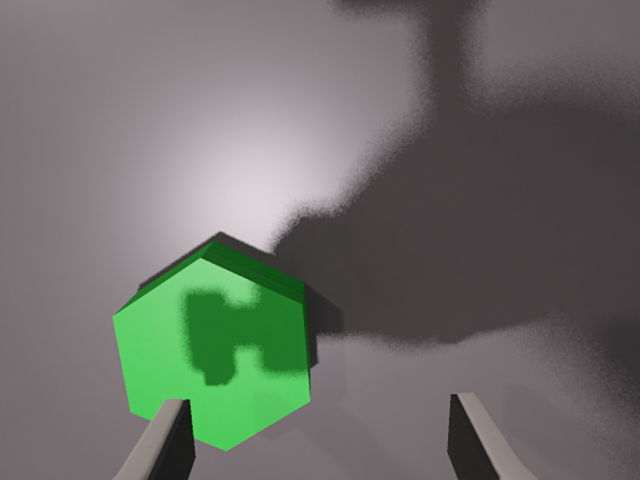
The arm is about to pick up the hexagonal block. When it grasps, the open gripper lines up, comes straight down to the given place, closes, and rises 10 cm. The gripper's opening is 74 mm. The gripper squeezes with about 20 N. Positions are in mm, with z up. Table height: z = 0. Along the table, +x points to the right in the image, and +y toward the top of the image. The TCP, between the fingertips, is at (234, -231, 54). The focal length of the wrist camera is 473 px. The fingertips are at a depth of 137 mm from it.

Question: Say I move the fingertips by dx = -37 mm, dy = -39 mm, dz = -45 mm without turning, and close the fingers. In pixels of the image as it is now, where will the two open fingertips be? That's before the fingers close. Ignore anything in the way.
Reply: (136, 440) and (319, 436)

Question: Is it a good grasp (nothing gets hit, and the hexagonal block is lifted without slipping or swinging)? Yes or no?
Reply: No

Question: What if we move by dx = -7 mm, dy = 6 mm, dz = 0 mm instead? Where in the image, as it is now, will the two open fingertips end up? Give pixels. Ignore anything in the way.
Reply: (166, 409) and (425, 404)

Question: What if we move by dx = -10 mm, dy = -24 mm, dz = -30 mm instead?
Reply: (191, 432) and (394, 428)
